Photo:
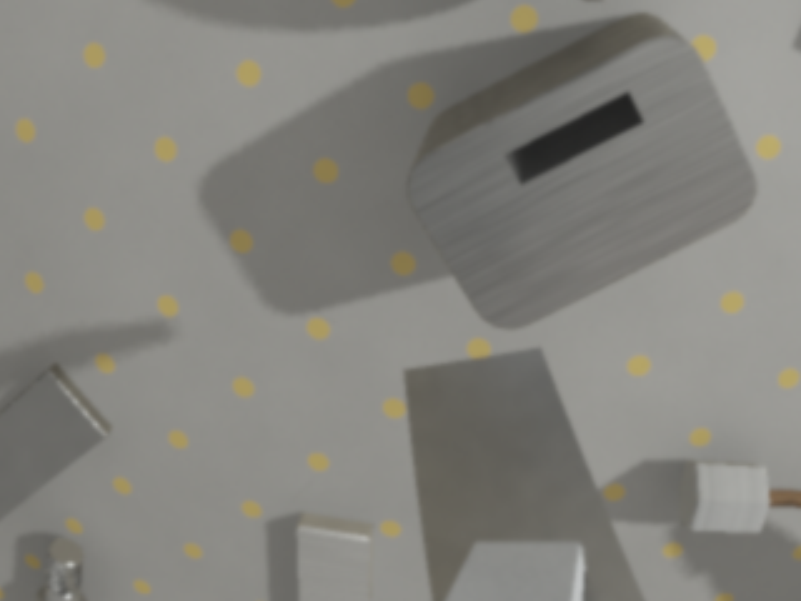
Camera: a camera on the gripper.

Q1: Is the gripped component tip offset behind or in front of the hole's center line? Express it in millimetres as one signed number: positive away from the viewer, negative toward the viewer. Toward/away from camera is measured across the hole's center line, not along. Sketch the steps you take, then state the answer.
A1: Tip at (474,370), hole at (574,138)
Gap along the axis ≈ 20.9 mm
Pushed straight in, it lands at (479,308)
Its miss has a component of 170.4 px away from the viewer
Scale that way ≈ 5.8 px/mm
Offset = 170.4 / 5.8 = 29.4 mm
Answer: 29.4
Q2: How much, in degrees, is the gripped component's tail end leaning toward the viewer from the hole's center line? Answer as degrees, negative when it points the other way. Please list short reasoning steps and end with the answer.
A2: If it were straight, the gripped component would be seen about 30° from end-on
It's seen about 31° from end-on
Its tail end leans 31 - 30 = 1° away from the viewer, so its tip points toward the viewer
Answer: -1
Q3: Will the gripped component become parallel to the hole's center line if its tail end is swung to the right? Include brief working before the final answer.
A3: Tip at (474,370)
30 mm back along its center line: (505,496)
If it were straight, that would be at (465,496)
The difference has a component of 40.5 px to the right
At about 8.44 px/mm, that's 40.5 / 8.44 = 4.8 mm
Its tail end leans asin(4.8 / 30) = 9° that way, so its tip points to the left
Answer: No
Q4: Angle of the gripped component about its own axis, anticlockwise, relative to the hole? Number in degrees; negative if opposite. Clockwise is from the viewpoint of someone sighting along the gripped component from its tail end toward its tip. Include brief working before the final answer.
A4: Across its tip, its midline runs from (405,381) to (542,358)
Matched to the hole, that would run from (416,403) to (533,335)
So it's rolled about 23° clockwise
Answer: -23
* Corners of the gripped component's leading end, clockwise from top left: (403,368), (540,346), (543,370), (408,393)
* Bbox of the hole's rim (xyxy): [504, 91, 644, 185]
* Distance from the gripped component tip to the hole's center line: 33.2 mm
